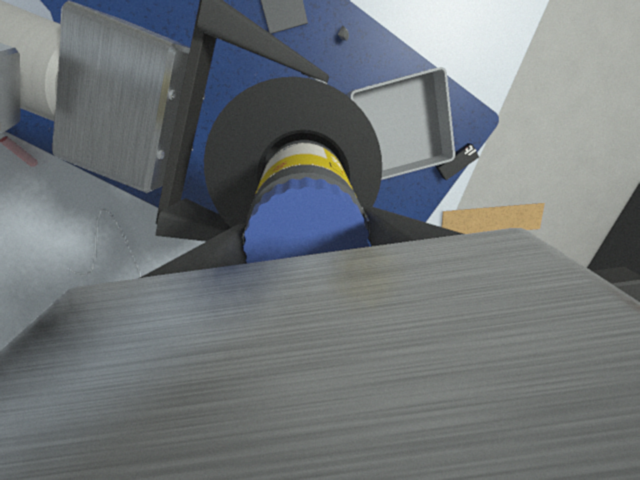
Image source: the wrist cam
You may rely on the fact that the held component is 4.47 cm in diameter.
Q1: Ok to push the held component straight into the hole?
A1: Yes. It's lined up and straight, so push it straight in.

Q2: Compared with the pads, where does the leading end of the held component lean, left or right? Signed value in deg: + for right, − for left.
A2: 0

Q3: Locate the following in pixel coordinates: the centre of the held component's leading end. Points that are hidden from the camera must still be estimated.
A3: (304, 180)

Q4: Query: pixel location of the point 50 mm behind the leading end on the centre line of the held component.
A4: (305, 209)

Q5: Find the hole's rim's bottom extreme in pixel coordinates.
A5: (304, 218)

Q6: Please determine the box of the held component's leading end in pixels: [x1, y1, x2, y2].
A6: [268, 143, 339, 213]

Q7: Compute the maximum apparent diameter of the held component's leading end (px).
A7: 71 px

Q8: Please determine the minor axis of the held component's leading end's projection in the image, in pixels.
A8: 70 px

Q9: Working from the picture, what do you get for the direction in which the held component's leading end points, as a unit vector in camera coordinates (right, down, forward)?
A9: [-0.05, -0.41, 0.91]

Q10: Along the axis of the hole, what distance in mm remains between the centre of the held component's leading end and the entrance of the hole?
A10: Hard to tell from nearly end-on: roughly 0 to 13 mm. A side view would settle it.

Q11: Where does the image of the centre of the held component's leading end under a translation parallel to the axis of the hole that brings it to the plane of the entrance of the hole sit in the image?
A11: (303, 178)
